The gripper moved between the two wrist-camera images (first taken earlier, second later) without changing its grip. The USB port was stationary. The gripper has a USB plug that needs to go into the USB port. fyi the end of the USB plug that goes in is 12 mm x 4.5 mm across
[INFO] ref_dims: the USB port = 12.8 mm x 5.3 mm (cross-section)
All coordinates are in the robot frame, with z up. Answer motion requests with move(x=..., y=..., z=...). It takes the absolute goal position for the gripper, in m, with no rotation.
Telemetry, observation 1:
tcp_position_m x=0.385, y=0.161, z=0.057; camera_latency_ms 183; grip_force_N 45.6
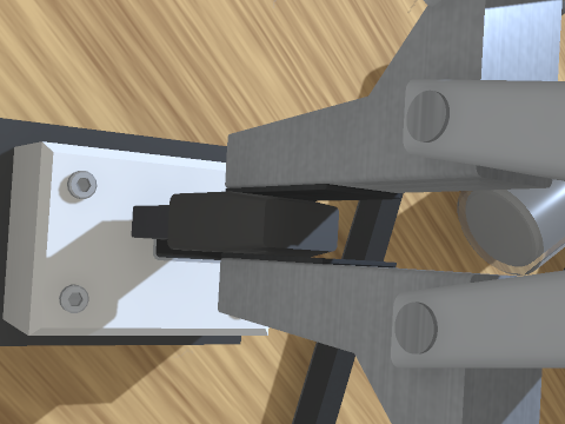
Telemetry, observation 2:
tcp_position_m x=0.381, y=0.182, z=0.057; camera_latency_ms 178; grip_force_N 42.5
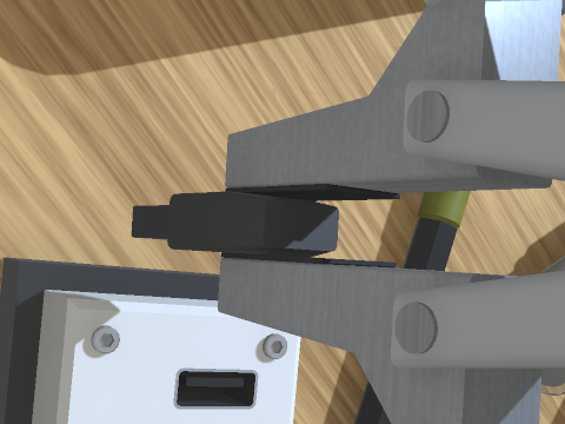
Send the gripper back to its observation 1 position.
move(x=0.385, y=0.161, z=0.057)
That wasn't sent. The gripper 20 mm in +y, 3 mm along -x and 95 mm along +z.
move(x=0.378, y=0.202, z=0.152)
